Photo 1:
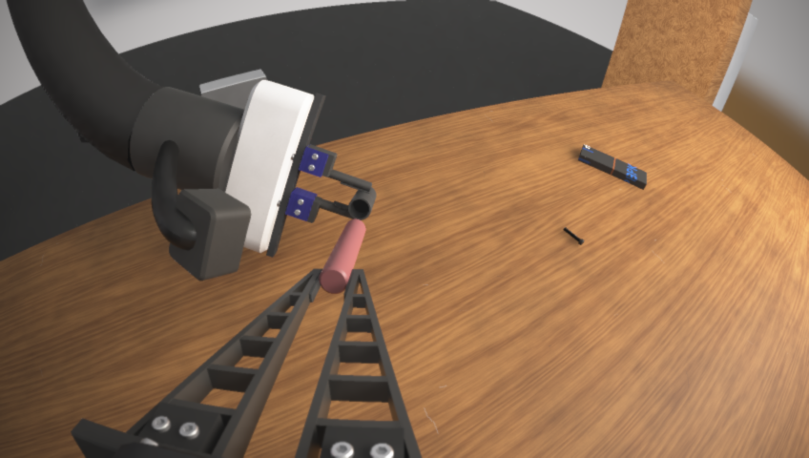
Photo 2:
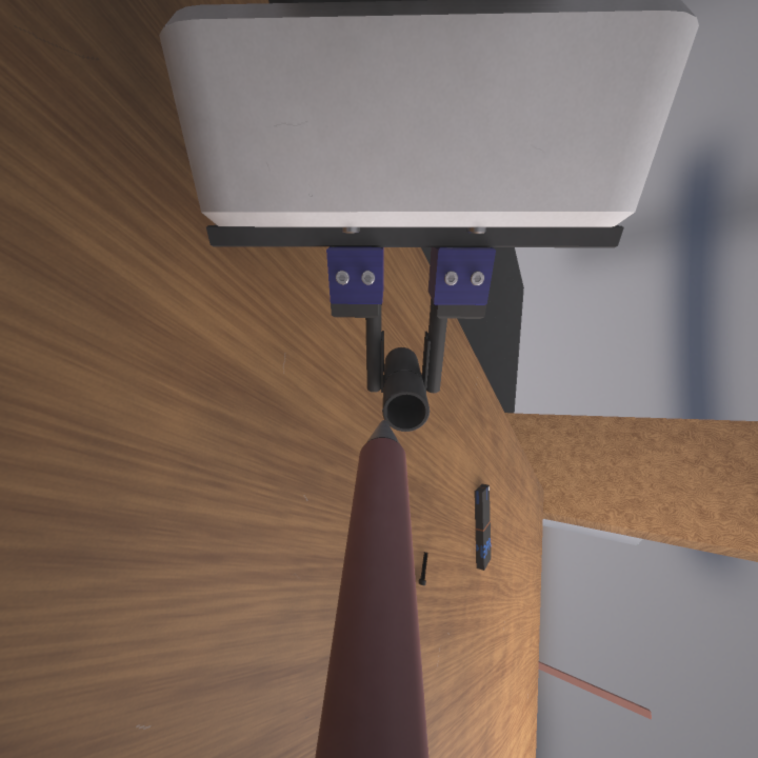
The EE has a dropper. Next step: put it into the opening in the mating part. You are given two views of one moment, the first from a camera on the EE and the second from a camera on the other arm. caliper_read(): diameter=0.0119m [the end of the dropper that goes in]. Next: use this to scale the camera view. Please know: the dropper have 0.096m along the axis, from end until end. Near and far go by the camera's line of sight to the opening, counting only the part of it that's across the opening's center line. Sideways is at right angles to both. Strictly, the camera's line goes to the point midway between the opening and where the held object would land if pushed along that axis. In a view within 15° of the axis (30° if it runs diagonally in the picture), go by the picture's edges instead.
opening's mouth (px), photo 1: (359, 209)
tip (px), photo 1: (358, 221)
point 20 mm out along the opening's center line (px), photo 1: (355, 216)
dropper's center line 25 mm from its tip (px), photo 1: (353, 232)
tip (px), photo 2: (383, 423)
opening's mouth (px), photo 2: (406, 412)
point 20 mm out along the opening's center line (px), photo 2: (409, 448)
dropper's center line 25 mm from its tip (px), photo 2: (381, 476)
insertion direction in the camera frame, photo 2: [0.03, -0.40, 0.92]
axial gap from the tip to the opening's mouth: 3 mm
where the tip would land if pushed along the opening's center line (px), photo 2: (384, 418)
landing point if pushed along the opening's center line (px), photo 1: (359, 220)

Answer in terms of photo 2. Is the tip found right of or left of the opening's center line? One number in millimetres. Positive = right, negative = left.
-7

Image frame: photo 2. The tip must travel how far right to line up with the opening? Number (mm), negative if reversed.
7

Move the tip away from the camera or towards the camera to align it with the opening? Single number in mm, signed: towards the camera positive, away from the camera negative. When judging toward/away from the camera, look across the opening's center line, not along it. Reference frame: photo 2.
2

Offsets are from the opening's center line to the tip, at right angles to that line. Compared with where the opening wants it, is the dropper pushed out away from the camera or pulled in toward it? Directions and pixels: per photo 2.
Pushed out
